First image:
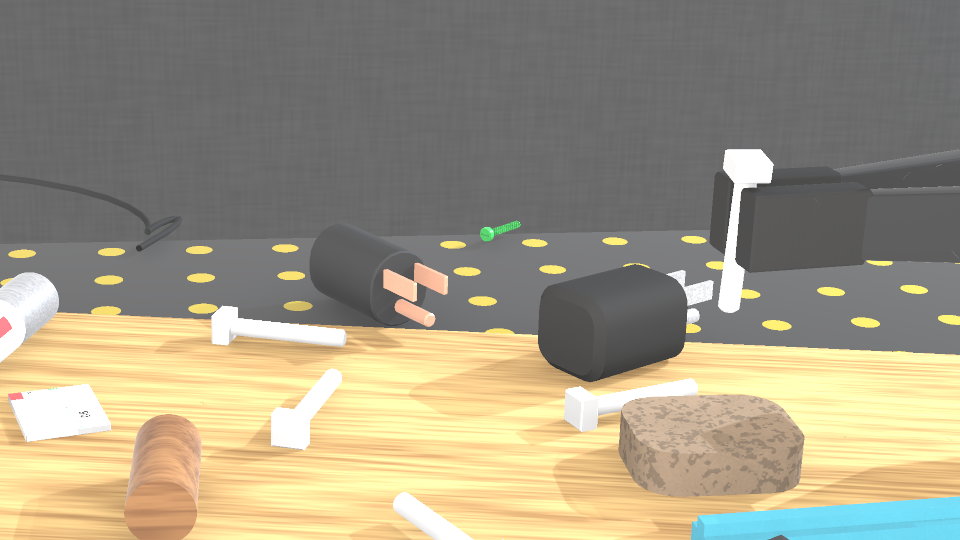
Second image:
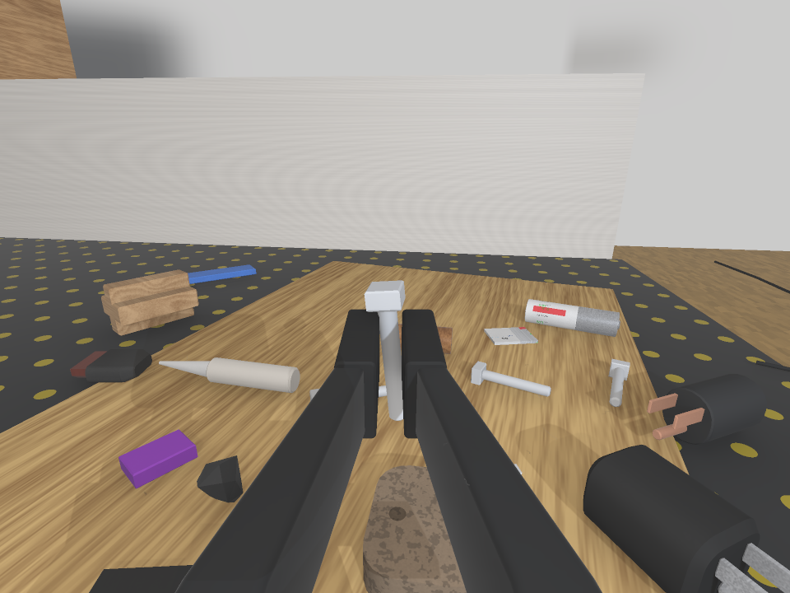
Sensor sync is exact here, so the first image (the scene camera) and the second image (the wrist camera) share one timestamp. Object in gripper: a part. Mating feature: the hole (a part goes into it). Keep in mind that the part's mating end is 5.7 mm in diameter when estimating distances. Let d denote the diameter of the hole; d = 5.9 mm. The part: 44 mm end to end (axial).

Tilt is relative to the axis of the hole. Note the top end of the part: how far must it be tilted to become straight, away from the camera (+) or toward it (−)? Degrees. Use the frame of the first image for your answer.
5.2°
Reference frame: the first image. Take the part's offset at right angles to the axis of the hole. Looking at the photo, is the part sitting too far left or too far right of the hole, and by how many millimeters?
Too far left, 1.6 mm
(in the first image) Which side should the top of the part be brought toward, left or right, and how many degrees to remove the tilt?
Left, 2.5°
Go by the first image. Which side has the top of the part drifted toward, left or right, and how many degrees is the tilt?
Right, 2.5°
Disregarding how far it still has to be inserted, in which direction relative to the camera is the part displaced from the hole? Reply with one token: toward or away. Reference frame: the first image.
toward
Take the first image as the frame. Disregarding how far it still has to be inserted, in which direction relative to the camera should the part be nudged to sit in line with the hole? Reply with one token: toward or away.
away
